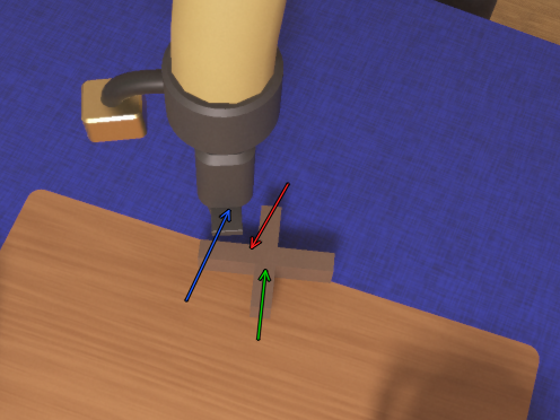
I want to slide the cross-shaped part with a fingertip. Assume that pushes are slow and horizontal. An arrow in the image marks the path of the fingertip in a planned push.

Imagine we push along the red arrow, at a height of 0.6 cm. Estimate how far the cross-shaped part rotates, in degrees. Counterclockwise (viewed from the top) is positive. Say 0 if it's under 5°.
22
